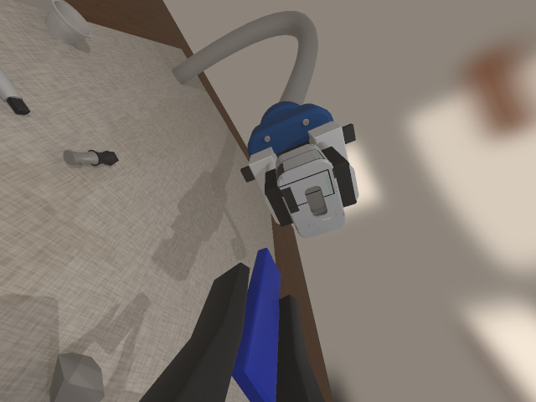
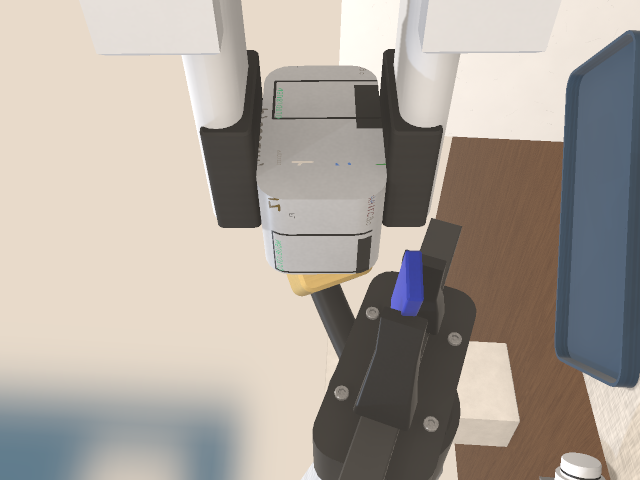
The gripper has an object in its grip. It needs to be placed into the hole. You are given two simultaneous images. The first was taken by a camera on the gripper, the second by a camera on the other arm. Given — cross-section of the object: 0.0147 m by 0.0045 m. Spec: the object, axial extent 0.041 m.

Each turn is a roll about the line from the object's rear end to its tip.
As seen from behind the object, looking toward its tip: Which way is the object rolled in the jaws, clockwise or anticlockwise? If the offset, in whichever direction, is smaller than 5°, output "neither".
clockwise
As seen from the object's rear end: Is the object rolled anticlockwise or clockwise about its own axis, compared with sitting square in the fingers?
clockwise
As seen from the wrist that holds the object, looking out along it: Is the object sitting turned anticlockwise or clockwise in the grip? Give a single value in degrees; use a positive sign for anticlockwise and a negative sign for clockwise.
-20
